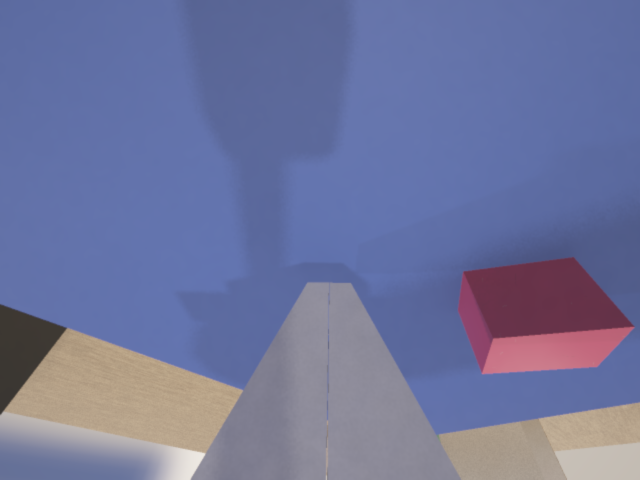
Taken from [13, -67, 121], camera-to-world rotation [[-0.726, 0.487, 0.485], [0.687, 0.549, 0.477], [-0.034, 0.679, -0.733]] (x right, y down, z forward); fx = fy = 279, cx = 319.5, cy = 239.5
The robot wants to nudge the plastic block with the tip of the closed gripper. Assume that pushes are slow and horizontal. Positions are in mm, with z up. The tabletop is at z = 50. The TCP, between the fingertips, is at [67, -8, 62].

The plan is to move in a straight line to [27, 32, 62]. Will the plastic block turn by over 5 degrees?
Yes

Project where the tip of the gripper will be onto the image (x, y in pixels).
[491, 300]

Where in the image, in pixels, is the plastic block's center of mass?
[526, 316]
